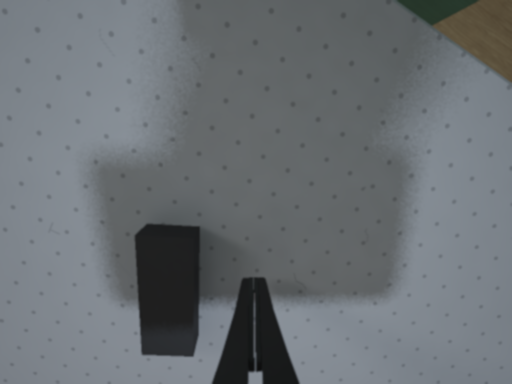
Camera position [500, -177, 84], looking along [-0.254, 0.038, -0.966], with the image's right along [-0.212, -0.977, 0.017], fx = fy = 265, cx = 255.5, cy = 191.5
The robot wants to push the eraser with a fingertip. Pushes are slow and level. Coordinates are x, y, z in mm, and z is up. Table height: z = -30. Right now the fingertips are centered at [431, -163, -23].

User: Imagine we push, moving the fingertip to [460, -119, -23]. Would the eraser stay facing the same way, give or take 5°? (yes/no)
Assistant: no
